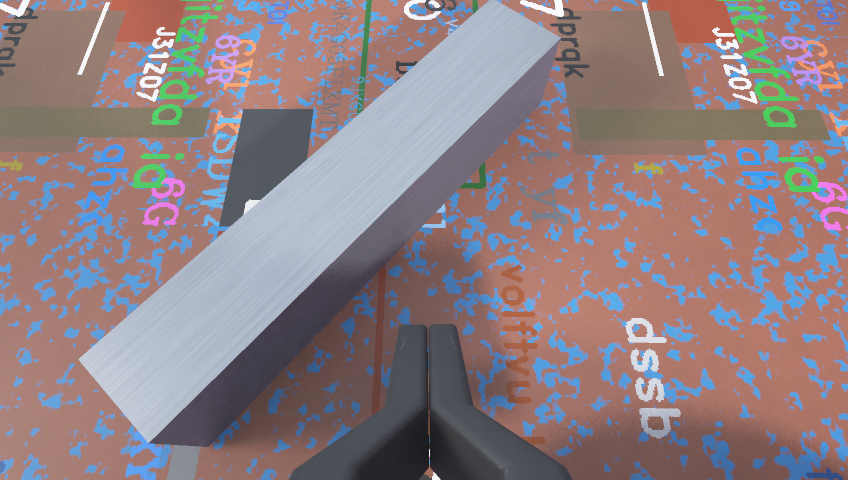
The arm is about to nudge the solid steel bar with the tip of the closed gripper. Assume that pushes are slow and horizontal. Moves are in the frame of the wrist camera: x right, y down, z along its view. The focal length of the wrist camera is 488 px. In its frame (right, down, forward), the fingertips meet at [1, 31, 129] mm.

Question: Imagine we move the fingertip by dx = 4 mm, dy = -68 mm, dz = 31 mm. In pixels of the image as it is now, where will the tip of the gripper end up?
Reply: [440, 126]

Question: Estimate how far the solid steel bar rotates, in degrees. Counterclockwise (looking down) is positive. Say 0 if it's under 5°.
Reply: 14

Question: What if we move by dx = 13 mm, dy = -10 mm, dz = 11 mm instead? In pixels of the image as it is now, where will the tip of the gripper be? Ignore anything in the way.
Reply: [474, 311]

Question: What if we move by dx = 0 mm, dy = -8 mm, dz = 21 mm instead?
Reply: [427, 313]

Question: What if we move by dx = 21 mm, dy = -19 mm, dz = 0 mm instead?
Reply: [506, 284]
